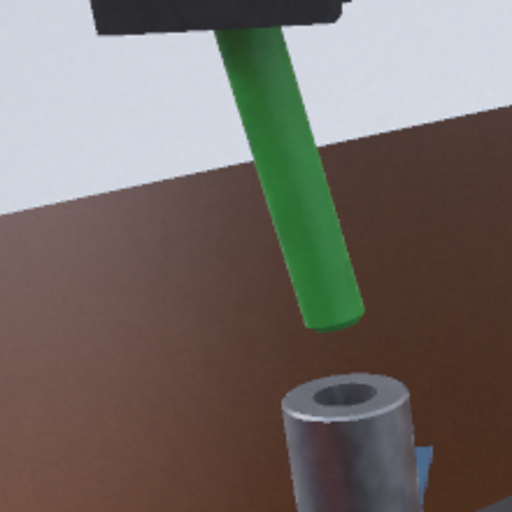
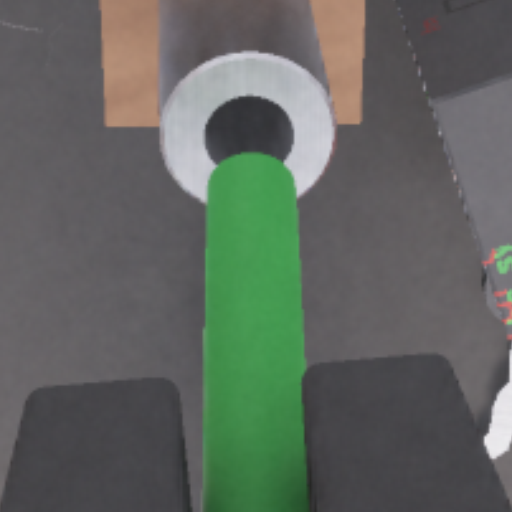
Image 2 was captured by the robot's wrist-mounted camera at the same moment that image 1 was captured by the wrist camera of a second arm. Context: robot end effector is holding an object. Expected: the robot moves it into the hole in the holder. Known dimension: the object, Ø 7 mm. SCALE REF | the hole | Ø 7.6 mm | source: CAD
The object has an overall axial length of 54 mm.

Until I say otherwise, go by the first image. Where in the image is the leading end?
[337, 324]

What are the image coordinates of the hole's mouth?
[345, 394]

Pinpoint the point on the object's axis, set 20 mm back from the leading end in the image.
[284, 152]

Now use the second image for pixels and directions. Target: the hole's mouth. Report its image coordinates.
[249, 137]

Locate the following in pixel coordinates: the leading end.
[251, 182]

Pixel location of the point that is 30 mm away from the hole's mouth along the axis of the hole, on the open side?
[270, 326]

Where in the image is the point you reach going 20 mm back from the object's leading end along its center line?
[254, 354]

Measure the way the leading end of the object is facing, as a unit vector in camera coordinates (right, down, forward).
[-0.05, -0.65, 0.76]

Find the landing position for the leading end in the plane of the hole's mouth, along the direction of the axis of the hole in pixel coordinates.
[246, 135]

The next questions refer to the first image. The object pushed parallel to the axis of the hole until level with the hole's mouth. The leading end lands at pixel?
[346, 393]

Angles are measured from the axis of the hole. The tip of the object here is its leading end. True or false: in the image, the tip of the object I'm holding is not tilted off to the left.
True

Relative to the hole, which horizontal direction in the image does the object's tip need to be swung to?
Left

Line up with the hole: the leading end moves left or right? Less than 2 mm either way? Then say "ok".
ok

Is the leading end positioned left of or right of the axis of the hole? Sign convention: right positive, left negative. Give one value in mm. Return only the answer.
0.2

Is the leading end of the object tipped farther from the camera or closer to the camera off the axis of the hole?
closer

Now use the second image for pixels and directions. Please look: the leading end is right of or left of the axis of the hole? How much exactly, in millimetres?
0.2 mm left
